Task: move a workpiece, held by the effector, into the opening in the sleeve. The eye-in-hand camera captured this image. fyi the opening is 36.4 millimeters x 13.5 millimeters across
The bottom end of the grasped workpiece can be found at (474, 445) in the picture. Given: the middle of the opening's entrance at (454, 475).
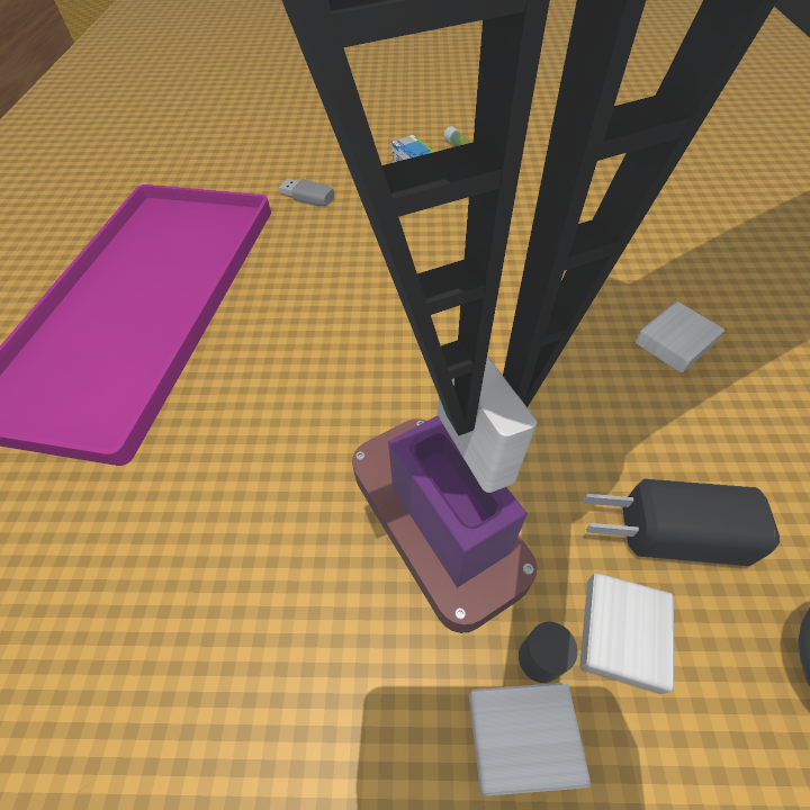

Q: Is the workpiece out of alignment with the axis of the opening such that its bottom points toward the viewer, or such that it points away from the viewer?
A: Toward

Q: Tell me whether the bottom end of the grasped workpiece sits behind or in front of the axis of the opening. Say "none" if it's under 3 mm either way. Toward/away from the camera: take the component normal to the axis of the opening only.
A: none

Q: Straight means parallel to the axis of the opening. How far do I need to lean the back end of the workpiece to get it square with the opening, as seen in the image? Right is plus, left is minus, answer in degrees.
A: -2.2°

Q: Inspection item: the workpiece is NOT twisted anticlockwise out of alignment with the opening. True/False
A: True

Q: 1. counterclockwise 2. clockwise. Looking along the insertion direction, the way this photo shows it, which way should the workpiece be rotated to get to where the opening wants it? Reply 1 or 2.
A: 1

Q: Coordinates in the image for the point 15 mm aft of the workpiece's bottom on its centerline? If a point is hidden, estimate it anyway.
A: (481, 415)

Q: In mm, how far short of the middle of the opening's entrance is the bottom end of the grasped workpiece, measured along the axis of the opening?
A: 18.2 mm

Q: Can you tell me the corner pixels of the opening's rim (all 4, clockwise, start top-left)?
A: (409, 445), (441, 428), (502, 507), (469, 528)

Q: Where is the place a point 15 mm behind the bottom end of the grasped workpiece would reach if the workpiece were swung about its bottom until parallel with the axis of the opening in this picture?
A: (478, 419)

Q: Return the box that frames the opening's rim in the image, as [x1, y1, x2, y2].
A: [409, 428, 502, 528]

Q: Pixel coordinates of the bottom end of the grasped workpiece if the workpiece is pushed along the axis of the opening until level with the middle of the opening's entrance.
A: (469, 473)
